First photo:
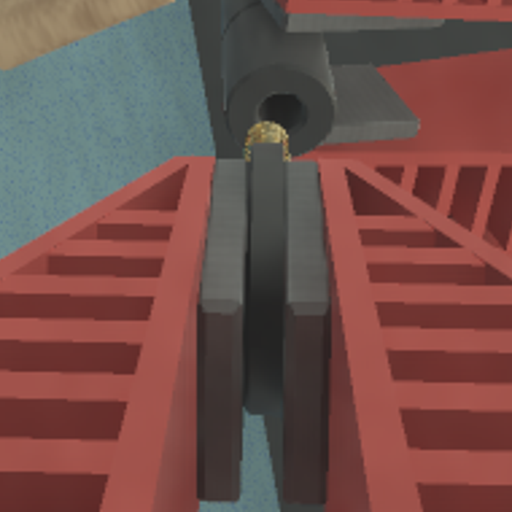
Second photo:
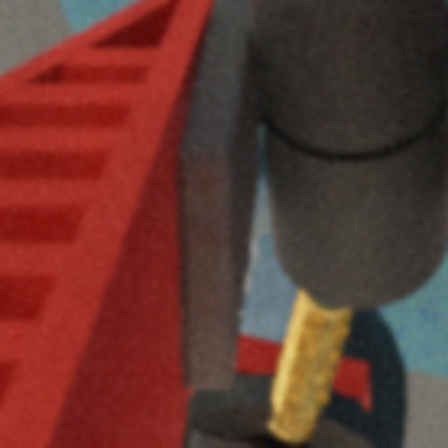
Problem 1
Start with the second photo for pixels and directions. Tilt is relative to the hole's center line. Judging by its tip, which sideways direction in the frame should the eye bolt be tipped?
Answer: Left
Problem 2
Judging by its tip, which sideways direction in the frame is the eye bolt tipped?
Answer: Right
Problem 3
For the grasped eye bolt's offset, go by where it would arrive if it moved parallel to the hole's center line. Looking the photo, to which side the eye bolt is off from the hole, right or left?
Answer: Left
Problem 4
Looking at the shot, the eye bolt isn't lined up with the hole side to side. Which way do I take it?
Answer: Right
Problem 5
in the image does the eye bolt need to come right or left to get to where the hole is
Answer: right
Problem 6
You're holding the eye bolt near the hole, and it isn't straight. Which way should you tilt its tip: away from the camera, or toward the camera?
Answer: away
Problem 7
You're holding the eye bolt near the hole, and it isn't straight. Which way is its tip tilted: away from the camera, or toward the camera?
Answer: toward
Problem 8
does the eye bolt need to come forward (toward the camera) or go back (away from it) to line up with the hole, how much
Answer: forward, 2.4 mm
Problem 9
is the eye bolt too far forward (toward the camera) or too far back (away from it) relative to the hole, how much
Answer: too far back, 2.4 mm
